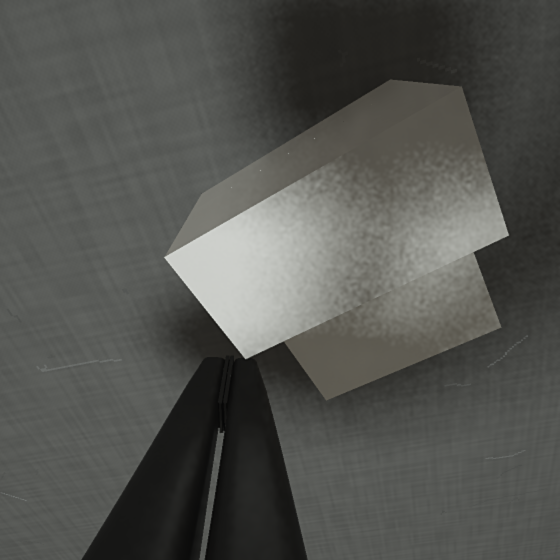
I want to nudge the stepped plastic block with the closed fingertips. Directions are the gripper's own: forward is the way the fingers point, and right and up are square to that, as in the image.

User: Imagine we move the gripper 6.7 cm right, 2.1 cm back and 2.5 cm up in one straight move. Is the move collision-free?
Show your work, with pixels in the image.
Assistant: Path of the gripper's tip: (230, 369) to (549, 355)
Height above the table: 2.7 cm to 4.9 cm
Nothing is in the way.
Answer: Yes.

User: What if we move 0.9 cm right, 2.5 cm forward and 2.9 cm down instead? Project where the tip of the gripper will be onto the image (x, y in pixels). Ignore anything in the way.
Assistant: (263, 384)

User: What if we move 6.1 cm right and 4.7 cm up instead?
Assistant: (503, 213)

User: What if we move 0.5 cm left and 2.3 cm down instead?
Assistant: (213, 426)

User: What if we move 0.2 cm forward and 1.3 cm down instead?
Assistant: (232, 398)

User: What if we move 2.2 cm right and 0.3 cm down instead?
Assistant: (311, 378)
